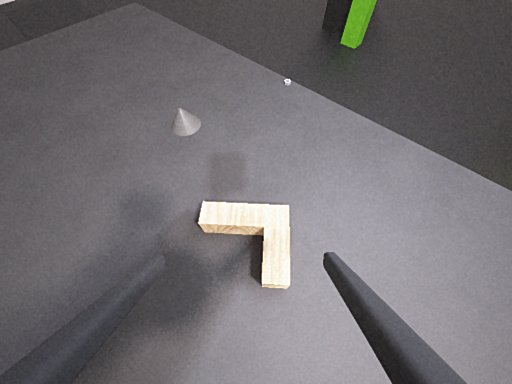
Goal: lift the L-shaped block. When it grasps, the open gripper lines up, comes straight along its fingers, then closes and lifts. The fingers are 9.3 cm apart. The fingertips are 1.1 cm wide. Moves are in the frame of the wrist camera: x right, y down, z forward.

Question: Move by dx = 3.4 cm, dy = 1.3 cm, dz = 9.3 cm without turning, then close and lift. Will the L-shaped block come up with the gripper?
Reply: Yes

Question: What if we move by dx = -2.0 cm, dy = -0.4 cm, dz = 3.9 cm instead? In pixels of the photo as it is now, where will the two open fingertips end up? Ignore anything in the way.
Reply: (160, 240) and (281, 237)

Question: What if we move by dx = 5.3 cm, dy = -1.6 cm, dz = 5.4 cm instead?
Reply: (255, 222) and (366, 220)

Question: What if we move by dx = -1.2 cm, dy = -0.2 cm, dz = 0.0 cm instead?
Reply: (144, 258) and (302, 255)

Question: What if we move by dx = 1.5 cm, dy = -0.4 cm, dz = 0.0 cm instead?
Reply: (190, 255) and (348, 253)

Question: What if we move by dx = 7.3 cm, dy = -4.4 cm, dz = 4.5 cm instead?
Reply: (279, 188) and (396, 186)

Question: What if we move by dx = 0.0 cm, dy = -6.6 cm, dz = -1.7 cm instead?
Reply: (150, 143) and (334, 138)

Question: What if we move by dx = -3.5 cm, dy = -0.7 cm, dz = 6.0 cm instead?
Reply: (154, 230) and (260, 228)

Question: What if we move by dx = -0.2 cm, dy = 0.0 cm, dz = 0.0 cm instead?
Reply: (162, 262) and (320, 259)
